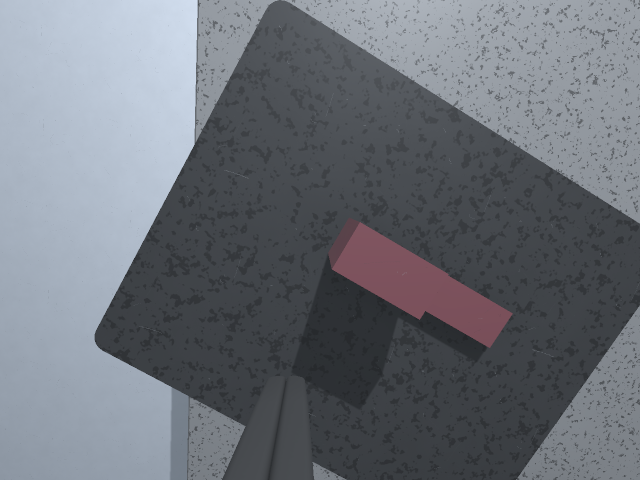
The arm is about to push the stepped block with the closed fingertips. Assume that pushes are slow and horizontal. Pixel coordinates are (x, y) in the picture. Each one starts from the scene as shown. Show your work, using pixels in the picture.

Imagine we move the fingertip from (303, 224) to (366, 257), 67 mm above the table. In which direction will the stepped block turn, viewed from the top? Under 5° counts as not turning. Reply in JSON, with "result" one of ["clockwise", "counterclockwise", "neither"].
Center of mass: (395, 270)
Looking along the push, its line passes 1 mm left of the center of mass.
That leaves almost no lever to turn it.
Answer: {"result": "neither"}

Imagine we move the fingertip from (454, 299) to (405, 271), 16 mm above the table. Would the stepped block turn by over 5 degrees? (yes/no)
Center of mass: (395, 270)
Looking along the push, its line passes 3 mm right of the center of mass.
That leaves almost no lever to turn it.
Answer: no

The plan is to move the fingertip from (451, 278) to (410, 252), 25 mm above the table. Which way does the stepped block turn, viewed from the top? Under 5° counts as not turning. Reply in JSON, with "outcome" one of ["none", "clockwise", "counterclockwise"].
Center of mass: (395, 270)
Looking along the push, its line passes 18 mm right of the center of mass.
Pushing on the right turns it counterclockwise.
Answer: {"outcome": "counterclockwise"}

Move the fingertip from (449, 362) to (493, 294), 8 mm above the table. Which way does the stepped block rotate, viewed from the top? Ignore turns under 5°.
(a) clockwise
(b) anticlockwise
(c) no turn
Center of mass: (395, 270)
Looking along the push, its line passes 93 mm right of the center of mass.
Pushing on the right turns it counterclockwise.
Answer: b
